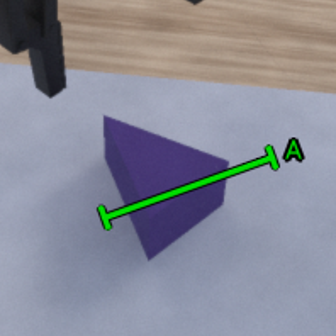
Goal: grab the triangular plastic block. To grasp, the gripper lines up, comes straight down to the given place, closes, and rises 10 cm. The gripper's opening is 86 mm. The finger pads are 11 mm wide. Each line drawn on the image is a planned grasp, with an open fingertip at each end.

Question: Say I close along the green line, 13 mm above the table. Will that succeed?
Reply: Yes
